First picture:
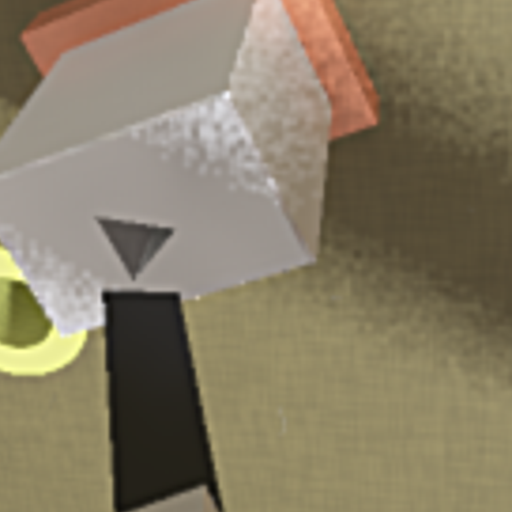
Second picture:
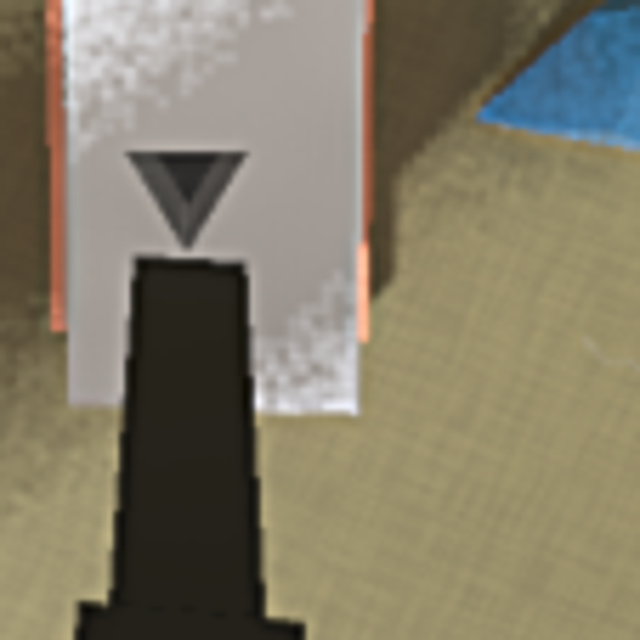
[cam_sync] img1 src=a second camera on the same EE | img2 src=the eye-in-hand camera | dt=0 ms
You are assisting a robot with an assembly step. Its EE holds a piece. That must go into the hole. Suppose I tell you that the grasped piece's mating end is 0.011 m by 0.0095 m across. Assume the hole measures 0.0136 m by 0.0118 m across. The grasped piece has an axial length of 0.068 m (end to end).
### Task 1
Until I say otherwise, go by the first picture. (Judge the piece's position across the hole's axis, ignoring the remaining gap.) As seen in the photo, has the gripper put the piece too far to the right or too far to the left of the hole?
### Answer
It has put it too far to the right.
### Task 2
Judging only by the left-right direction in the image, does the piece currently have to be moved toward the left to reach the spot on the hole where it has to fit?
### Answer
Yes
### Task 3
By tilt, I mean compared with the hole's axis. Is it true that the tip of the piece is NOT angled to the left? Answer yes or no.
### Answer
no
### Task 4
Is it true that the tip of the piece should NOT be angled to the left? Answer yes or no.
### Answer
yes
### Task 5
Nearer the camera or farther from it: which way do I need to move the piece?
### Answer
Farther from it.
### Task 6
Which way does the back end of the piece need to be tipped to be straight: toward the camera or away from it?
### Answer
The back end needs to be tipped away from the camera.
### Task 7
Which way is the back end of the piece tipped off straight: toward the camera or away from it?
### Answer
The back end is tipped toward the camera.
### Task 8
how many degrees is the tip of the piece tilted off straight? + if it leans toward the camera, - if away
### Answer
-15°
